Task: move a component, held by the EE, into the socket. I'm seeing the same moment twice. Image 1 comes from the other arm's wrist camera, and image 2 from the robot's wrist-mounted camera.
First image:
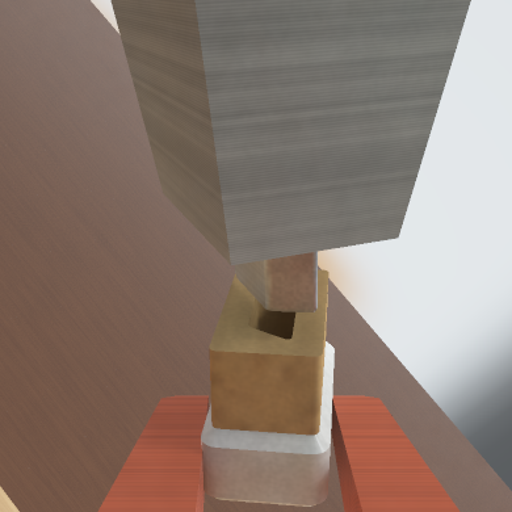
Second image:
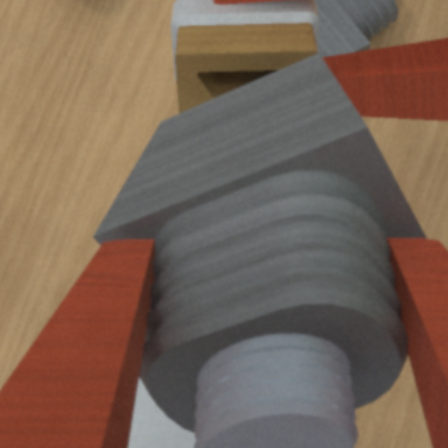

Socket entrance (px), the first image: [275, 305]
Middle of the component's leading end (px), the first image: [270, 289]
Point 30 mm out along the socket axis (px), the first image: [277, 87]
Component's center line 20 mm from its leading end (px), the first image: [265, 142]
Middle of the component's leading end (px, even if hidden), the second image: [262, 95]
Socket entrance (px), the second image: [247, 84]
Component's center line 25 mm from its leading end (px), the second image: [265, 180]
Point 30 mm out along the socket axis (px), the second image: [251, 178]
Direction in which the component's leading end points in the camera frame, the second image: [0.00, -0.60, 0.80]
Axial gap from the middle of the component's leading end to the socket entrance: 3.8 mm
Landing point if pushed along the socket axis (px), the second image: [261, 85]
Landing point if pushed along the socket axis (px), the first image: [269, 314]
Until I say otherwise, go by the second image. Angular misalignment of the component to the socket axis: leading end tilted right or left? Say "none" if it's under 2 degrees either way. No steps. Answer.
none
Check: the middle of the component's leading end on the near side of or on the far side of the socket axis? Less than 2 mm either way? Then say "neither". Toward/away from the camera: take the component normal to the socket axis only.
neither
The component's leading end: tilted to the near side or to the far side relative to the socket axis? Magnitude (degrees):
Near side, 2.1 degrees
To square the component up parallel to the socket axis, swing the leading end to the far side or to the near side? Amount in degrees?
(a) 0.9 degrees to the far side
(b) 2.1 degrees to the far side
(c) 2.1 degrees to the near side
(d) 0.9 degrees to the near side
b
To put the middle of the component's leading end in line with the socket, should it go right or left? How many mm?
Left, 2.8 mm
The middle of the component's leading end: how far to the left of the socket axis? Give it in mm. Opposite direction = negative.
-2.8
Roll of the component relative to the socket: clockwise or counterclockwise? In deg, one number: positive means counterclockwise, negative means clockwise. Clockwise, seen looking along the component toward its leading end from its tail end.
26.5
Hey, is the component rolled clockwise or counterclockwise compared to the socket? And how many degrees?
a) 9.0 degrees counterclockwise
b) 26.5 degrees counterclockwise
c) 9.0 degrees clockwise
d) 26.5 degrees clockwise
b
